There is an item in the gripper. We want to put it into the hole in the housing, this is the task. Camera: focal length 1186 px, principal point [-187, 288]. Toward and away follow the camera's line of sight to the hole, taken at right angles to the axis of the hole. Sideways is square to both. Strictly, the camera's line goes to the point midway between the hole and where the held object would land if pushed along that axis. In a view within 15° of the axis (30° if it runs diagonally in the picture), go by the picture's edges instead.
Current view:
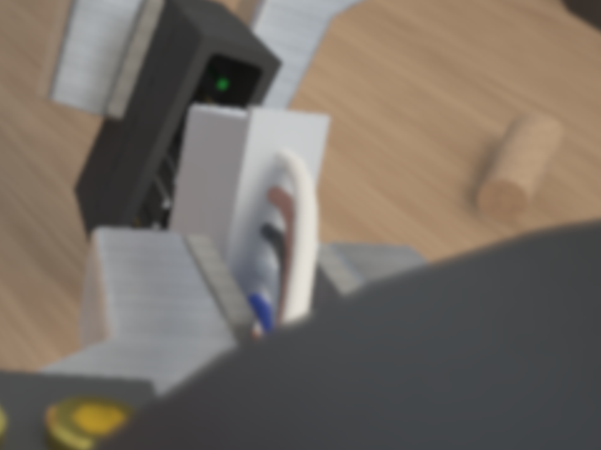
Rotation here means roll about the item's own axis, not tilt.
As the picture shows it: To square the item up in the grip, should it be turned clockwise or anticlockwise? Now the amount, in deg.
Anticlockwise, 3°
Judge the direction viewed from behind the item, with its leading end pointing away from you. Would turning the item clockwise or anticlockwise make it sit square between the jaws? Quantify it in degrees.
Anticlockwise, 3°
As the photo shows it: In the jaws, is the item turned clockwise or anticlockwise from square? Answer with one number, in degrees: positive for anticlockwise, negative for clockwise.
-3
